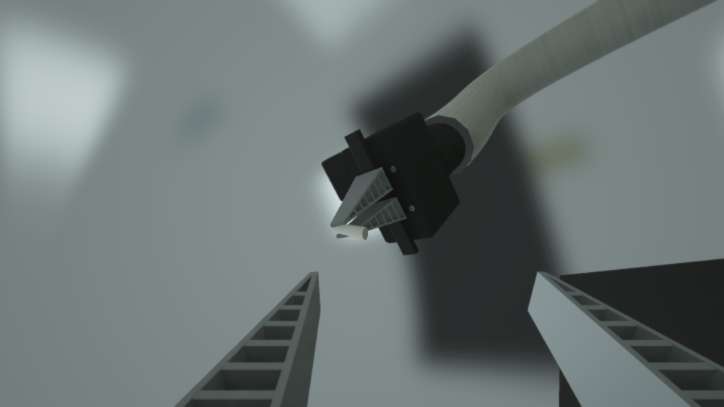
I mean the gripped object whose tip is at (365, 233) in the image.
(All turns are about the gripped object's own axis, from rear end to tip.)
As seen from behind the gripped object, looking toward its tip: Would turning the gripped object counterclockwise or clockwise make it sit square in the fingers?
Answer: clockwise
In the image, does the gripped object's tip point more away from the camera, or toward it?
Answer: toward
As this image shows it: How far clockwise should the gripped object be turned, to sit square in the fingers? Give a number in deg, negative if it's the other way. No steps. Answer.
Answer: -32
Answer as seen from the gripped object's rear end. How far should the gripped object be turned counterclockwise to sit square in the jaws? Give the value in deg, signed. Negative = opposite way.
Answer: -32
